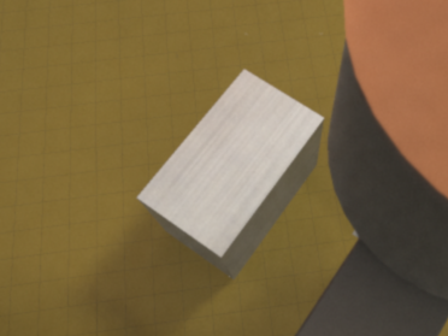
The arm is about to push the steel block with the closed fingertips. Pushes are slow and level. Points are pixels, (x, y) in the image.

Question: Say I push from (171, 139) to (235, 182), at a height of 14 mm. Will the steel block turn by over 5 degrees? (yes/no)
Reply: no
